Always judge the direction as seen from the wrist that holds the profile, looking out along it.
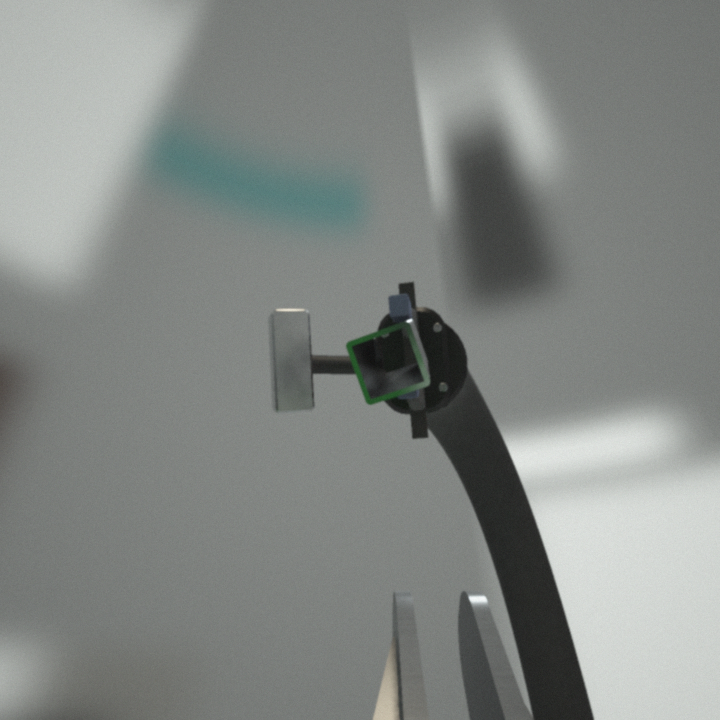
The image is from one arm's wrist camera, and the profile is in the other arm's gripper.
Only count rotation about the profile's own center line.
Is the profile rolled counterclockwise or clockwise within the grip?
Clockwise
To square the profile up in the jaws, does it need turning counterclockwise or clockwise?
Counterclockwise
